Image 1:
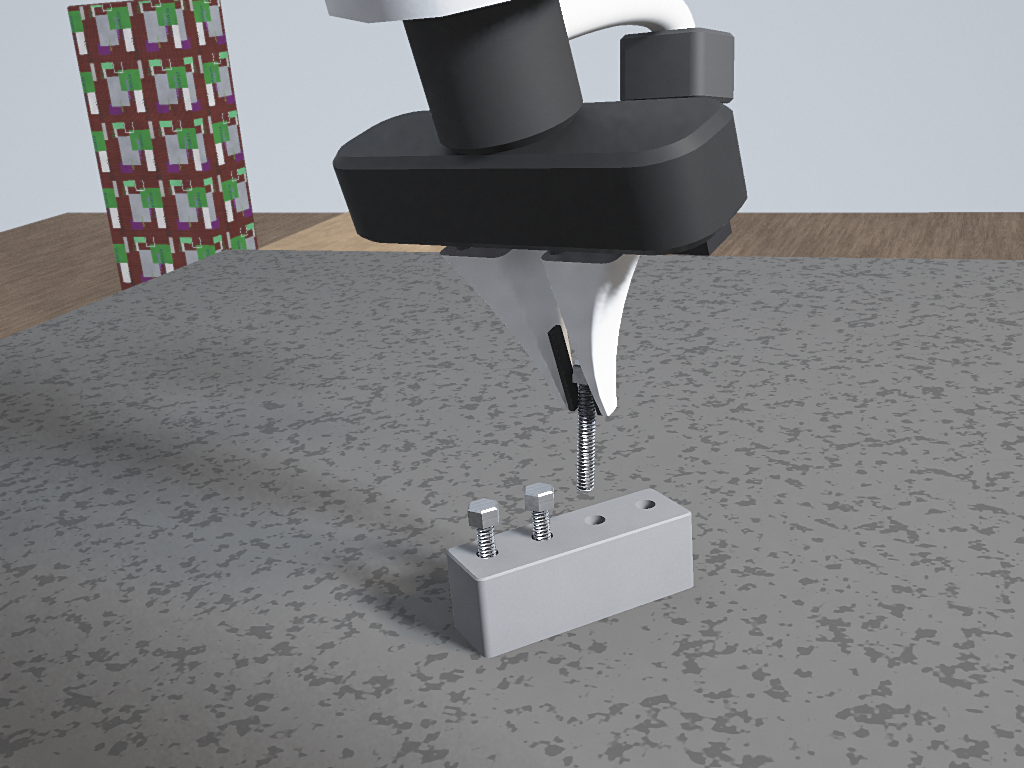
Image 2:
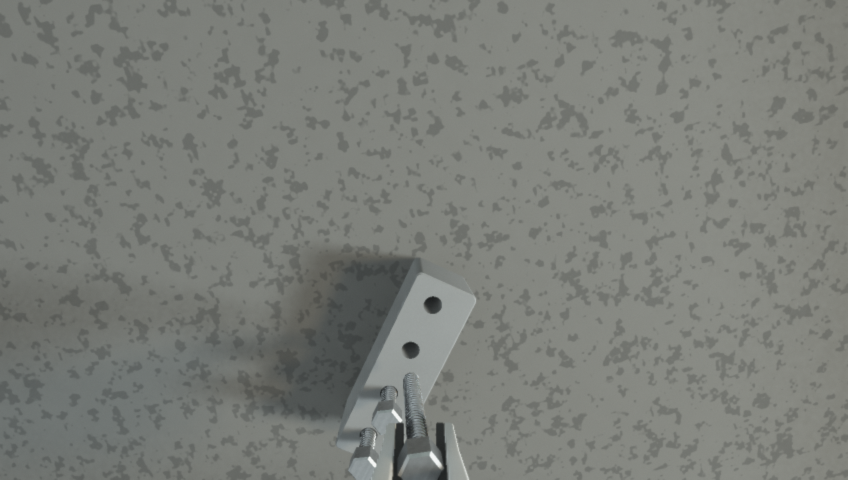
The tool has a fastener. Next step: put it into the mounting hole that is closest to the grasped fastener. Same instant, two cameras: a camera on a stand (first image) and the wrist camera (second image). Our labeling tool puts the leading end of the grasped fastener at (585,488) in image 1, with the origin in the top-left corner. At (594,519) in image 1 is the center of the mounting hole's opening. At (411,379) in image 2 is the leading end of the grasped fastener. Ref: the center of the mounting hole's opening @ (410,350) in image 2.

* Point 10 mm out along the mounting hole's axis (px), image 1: (593,492)
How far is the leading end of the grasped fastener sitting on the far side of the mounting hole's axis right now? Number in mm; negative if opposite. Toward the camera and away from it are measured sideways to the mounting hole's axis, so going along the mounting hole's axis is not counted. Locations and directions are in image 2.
+4.4
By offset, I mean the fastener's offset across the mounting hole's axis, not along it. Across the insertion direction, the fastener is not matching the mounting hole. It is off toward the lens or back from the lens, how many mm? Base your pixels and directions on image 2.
Back from the lens, 4.4 mm.
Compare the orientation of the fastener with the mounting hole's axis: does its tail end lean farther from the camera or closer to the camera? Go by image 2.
Closer
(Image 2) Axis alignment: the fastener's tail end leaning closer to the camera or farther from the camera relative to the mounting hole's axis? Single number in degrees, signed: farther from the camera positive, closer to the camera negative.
-4
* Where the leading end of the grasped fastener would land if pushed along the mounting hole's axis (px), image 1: (587,525)
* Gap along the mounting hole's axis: 13.3 mm
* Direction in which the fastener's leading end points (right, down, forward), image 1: [0.00, 0.95, 0.30]
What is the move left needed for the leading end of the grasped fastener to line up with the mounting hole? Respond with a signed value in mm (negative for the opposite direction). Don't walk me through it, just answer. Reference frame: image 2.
0.0
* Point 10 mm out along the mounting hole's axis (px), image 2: (410,363)
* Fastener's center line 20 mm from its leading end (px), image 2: (414,413)
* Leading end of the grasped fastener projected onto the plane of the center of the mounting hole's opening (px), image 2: (410,360)
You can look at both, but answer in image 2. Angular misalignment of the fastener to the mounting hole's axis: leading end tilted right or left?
Left
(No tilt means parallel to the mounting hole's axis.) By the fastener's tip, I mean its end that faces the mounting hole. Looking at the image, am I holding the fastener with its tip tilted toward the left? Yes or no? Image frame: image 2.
Yes
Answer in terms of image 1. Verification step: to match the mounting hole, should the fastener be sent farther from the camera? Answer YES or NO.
YES
